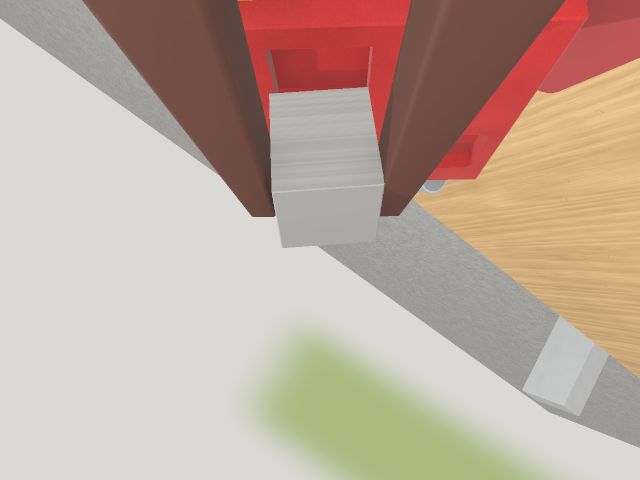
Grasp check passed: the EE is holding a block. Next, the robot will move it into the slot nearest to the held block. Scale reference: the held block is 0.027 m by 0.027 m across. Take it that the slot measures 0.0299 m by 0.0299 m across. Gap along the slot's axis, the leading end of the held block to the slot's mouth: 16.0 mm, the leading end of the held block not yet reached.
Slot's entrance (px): (320, 79)
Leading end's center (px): (319, 124)
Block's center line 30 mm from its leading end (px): (327, 208)
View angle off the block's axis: 46 degrees
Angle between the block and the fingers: 75 degrees
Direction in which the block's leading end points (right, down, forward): [-0.07, -0.86, 0.51]
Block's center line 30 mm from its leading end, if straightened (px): (319, 221)
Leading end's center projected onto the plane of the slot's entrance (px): (319, 77)
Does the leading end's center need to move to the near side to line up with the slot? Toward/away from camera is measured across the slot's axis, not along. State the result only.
No
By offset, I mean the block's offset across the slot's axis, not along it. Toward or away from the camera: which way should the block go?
Away from the camera
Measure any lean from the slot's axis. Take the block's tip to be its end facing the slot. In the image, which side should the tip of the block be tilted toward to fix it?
Right
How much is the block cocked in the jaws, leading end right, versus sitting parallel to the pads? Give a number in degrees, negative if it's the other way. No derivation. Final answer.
-4
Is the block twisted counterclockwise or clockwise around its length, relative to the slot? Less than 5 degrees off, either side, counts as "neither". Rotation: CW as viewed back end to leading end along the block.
neither
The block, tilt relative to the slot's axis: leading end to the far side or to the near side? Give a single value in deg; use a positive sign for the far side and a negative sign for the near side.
15
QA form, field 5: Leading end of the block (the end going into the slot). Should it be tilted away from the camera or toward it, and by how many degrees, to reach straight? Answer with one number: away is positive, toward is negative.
-15°
